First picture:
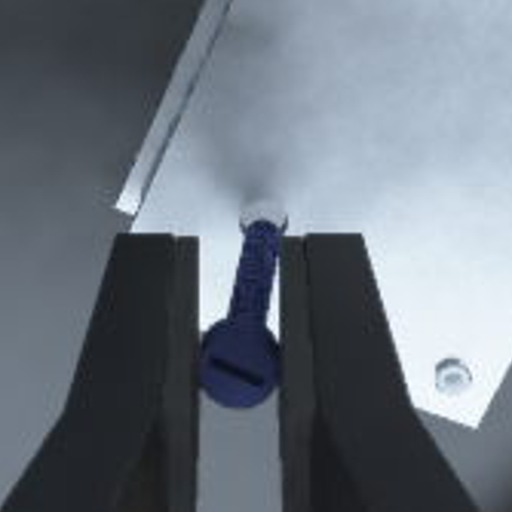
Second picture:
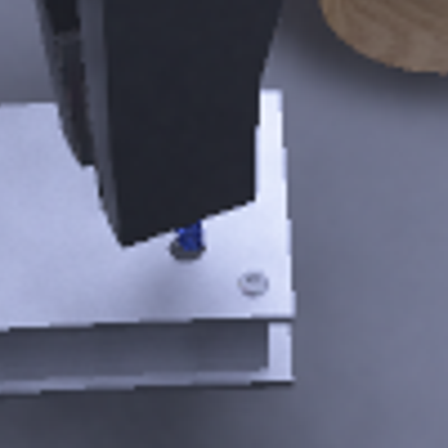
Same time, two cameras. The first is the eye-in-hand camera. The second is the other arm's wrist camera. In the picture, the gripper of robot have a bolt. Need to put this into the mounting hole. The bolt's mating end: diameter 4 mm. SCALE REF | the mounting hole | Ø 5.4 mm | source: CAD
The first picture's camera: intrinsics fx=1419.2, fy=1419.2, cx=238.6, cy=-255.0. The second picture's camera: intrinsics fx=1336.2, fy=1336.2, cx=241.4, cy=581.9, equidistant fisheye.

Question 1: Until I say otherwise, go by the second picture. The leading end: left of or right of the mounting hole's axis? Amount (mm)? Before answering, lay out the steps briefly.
Leading end at [192, 241], mounting hole at [187, 248]
Gap along the axis ≈ 1.3 mm
Pushed straight in, it lands at [192, 246]
Its miss has a component of 5.4 px right
Scale that way ≈ 6.8 px/mm
Offset = 5.4 / 6.8 = 0.8 mm
Answer: right, 0.8 mm
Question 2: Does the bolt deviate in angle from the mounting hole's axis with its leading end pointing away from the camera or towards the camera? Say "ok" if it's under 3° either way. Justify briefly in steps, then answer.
If it were straight, the bolt would be seen about 39° from end-on
It's seen about 31° from end-on
Its back end leans 39 - 31 = 8° towards the camera, so its leading end points away from the camera
Answer: away
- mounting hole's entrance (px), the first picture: [263, 222]
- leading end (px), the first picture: [263, 235]
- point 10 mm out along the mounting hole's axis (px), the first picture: [265, 277]
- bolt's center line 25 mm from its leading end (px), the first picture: [239, 359]
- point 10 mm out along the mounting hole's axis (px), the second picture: [183, 204]
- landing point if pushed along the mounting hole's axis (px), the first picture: [262, 228]
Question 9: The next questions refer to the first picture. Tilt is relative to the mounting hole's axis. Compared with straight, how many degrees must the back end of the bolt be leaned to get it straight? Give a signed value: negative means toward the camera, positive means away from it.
+8°
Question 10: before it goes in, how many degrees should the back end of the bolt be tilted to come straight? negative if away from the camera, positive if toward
-8°
